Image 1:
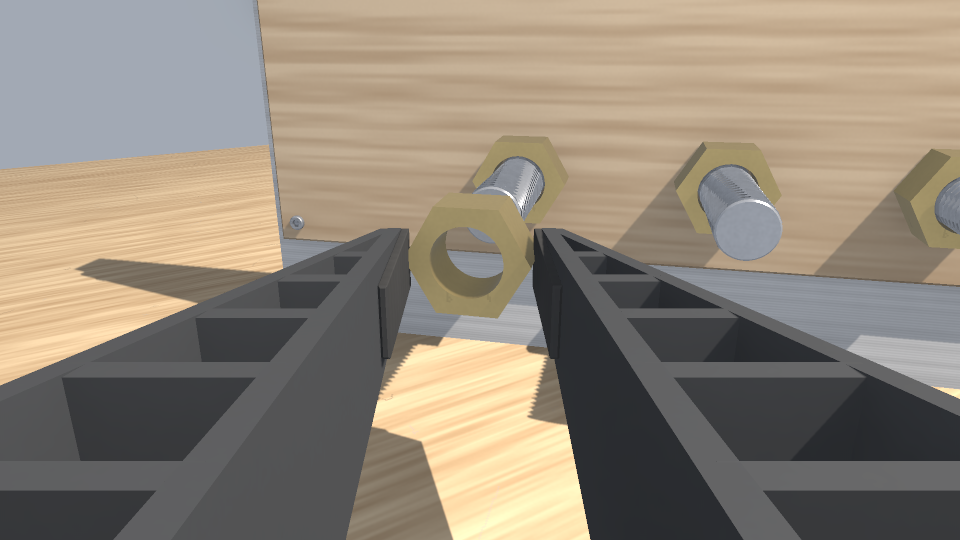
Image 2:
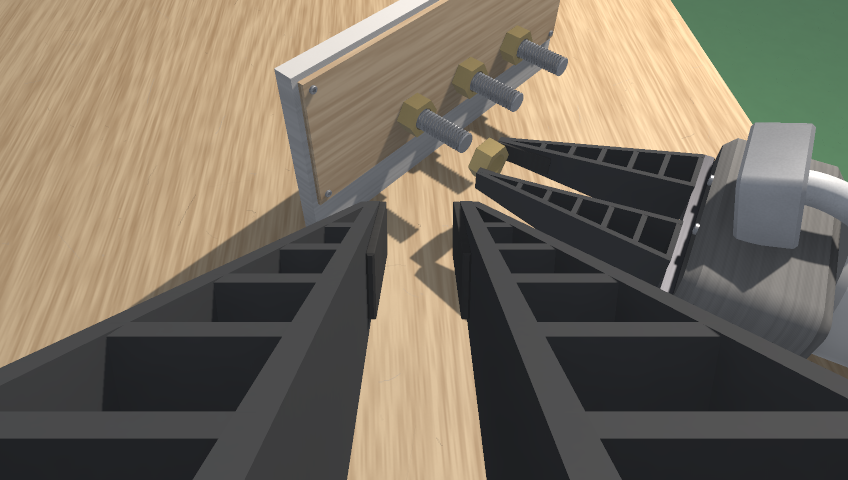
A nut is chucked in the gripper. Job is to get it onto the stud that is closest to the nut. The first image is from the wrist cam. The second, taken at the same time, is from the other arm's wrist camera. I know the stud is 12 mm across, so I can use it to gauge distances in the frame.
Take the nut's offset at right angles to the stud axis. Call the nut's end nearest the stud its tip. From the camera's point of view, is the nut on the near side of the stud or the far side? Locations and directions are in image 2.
The far side.

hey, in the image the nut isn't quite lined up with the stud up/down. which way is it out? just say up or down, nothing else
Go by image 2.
down
